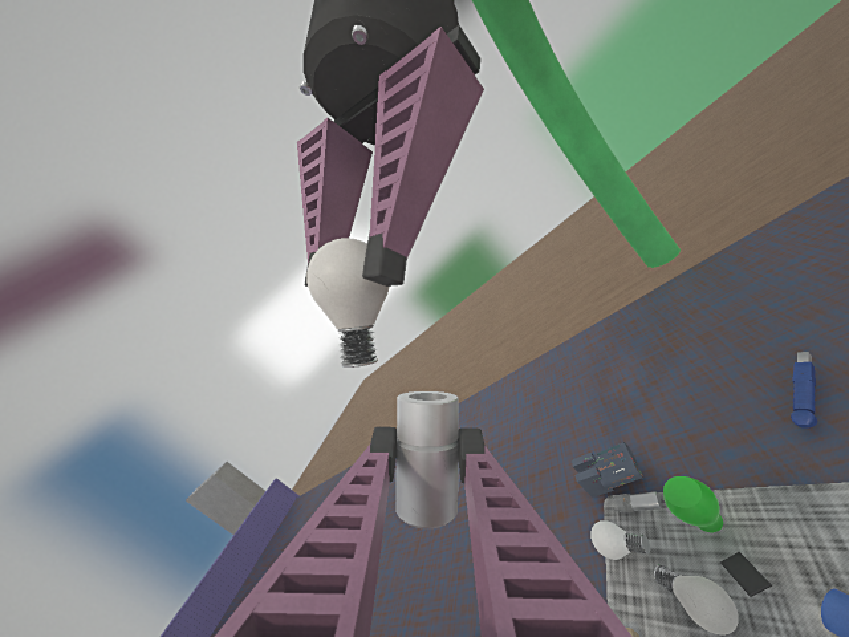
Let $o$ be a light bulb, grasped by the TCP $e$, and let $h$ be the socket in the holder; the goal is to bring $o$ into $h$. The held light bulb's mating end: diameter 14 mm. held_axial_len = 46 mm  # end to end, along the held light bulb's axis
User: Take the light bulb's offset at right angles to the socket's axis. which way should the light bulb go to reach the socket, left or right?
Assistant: right

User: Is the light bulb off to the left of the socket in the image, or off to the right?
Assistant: It's off to the left.

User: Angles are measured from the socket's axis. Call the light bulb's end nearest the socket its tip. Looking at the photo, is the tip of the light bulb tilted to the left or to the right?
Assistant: To the right.

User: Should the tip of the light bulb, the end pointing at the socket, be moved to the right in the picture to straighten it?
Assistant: No

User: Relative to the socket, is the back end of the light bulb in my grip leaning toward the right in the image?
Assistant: No

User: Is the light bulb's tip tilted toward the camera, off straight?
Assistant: No.

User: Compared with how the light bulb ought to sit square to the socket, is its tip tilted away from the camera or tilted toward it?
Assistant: Away from the camera

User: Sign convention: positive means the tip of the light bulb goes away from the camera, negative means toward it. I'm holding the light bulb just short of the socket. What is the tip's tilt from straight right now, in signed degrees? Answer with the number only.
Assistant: 4.5
